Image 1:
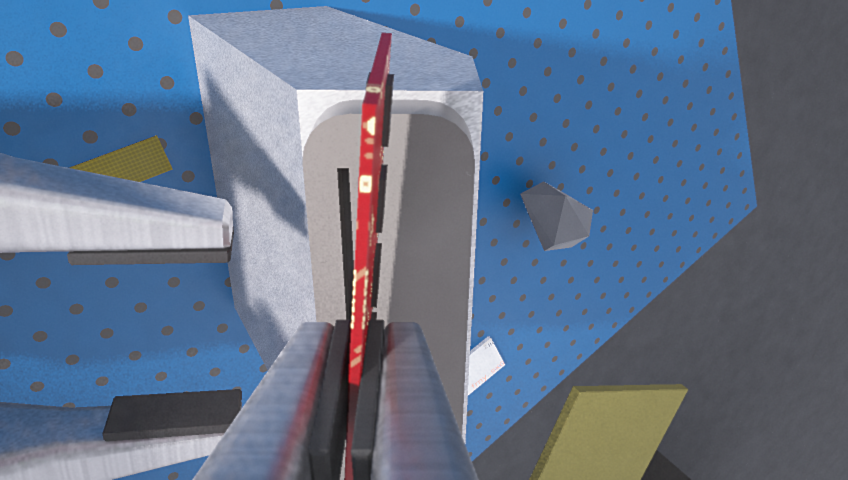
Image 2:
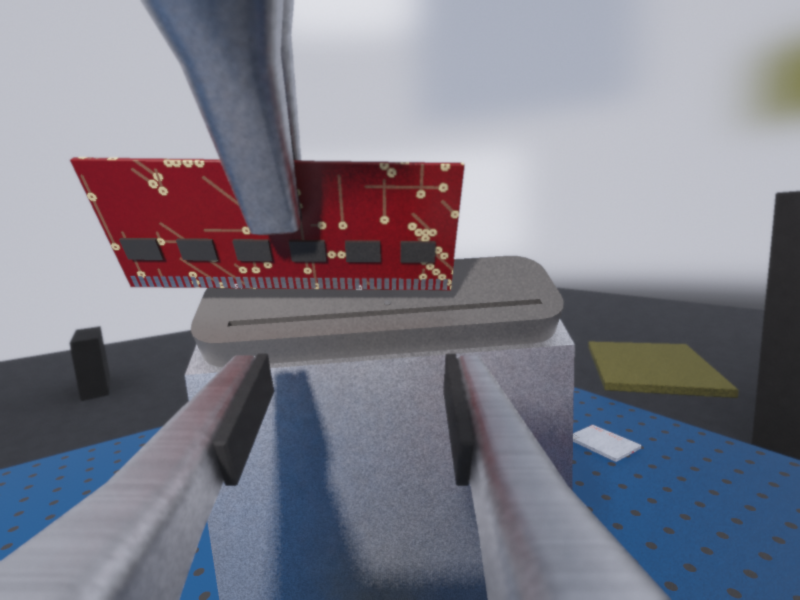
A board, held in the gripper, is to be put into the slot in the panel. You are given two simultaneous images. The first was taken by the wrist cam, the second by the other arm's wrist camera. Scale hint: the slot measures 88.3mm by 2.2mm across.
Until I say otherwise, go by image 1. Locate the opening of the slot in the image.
[353, 358]

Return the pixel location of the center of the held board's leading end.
[371, 272]

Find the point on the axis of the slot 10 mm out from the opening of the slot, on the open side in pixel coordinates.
[348, 390]

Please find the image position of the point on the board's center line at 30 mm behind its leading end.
[356, 382]

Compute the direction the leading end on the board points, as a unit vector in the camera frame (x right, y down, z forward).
[0.00, -0.49, 0.87]

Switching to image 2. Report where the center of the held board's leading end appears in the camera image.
[292, 287]

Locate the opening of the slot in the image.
[388, 312]

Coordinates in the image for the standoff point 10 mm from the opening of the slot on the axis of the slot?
[387, 283]

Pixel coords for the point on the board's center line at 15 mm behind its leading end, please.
[283, 240]

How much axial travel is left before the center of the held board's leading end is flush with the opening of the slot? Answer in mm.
7 mm

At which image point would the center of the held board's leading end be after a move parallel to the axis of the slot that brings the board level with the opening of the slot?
[296, 306]

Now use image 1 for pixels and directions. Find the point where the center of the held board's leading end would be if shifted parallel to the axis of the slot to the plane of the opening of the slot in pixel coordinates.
[374, 254]

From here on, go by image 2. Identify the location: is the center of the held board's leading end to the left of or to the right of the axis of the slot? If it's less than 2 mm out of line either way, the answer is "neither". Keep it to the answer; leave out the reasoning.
Left

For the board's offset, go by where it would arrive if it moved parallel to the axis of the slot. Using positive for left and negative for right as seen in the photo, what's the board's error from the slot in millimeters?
+25 mm

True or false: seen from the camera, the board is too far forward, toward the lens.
False

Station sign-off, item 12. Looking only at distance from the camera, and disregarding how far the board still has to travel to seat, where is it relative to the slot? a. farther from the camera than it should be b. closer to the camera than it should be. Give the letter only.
a

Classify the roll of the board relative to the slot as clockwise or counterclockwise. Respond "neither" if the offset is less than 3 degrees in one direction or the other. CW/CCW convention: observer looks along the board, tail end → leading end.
Clockwise

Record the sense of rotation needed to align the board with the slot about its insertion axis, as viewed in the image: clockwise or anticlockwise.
anticlockwise

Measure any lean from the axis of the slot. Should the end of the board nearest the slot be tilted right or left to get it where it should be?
right

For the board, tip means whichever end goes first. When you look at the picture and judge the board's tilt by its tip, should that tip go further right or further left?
The tip should go further right.

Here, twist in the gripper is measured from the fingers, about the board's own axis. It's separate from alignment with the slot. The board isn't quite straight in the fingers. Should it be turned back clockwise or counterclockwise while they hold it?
It should be turned back counterclockwise, 5.4 degrees.
